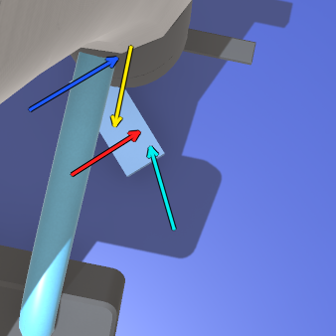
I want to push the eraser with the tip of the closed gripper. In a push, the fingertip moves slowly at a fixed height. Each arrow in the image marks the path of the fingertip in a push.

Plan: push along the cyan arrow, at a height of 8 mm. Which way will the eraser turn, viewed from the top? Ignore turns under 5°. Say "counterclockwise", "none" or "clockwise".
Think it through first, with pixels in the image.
The push goes from [173, 228] to [150, 147].
In the image, it goes mostly up.
The center of mass is at [117, 118].
The push's line passes right of the center of mass.
Pushing up, right of the center of mass, turns it counterclockwise.
Answer: counterclockwise
